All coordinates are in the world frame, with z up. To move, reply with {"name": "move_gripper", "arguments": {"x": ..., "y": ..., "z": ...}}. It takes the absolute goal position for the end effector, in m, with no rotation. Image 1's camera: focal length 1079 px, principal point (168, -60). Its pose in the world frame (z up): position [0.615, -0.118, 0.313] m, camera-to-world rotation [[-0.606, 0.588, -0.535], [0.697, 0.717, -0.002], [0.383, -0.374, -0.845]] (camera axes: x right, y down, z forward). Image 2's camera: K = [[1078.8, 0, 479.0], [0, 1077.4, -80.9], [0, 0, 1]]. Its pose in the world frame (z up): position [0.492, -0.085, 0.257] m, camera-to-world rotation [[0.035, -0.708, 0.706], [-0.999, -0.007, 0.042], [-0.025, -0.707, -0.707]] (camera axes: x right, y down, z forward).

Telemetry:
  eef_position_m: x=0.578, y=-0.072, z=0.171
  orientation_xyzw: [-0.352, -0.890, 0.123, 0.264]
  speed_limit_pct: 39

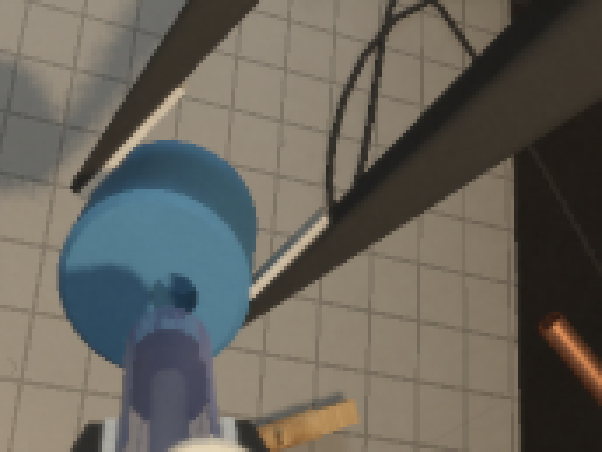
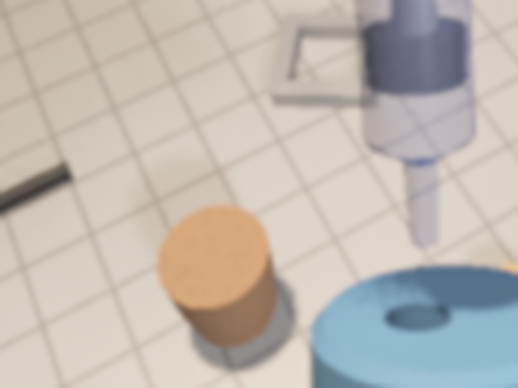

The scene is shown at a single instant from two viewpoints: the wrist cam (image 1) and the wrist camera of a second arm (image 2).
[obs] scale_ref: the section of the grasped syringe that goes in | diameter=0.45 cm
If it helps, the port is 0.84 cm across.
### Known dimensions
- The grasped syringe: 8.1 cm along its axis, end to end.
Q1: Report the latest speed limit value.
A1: 39%
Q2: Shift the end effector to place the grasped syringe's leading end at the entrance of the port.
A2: {"name": "move_gripper", "arguments": {"x": 0.572, "y": -0.071, "z": 0.163}}
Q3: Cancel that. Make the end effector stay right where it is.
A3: {"name": "move_gripper", "arguments": {"x": 0.578, "y": -0.072, "z": 0.171}}
